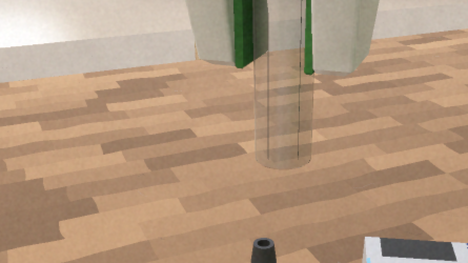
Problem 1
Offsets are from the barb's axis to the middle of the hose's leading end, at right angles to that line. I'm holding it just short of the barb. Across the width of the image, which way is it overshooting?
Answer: To the right.
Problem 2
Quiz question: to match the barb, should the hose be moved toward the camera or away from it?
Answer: Toward it
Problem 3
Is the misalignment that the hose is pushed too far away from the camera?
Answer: Yes
